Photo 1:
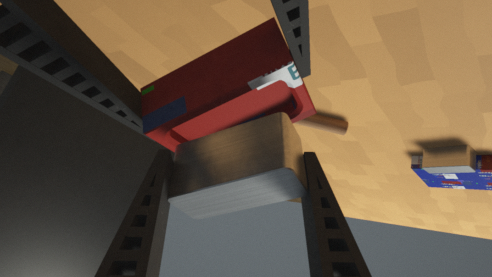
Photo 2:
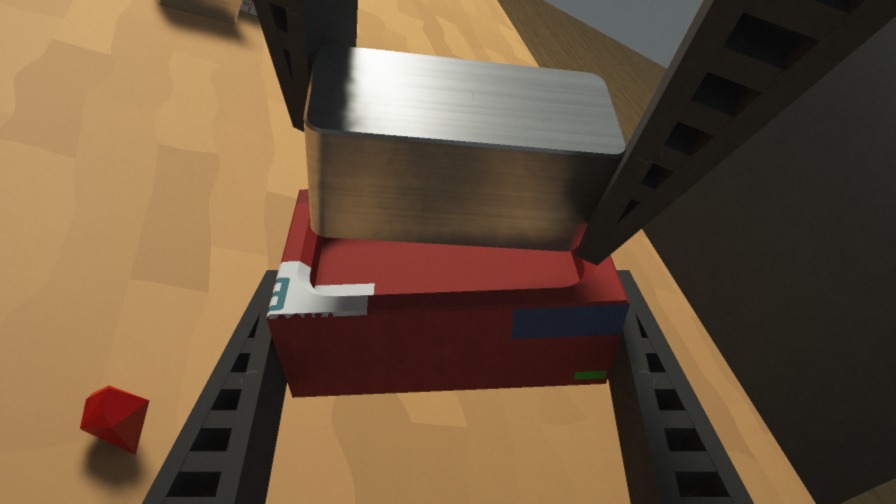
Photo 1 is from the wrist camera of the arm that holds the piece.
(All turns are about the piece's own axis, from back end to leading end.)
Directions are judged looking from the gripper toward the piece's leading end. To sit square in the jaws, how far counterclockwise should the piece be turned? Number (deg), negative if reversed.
-28

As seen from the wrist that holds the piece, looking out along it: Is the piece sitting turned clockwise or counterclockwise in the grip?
counterclockwise

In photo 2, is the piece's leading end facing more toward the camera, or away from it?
away

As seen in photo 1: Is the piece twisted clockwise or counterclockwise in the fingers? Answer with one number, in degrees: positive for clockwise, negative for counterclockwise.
-28

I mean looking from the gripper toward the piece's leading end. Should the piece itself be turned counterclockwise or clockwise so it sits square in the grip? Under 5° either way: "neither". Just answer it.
clockwise
